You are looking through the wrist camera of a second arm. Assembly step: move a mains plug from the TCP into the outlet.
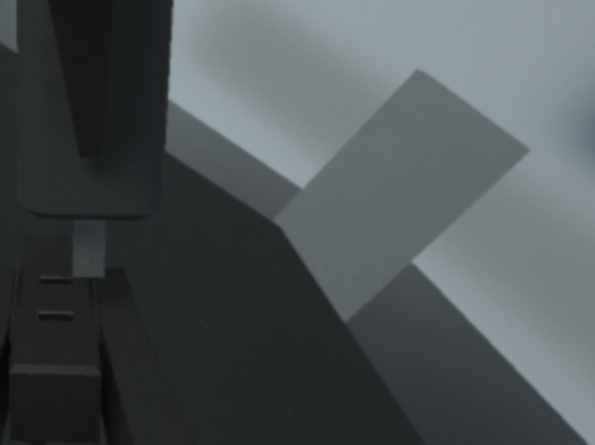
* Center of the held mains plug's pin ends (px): (86,259)
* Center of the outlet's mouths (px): (56,297)
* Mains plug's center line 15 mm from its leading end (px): (88,194)
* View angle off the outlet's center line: 55°
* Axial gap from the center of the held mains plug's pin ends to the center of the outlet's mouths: 9.4 mm

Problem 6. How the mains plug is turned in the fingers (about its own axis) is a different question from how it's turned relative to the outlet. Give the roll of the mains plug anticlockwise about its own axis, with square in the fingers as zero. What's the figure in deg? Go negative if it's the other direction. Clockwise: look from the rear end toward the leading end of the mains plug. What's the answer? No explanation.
0

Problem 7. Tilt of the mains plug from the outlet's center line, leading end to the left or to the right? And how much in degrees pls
0°
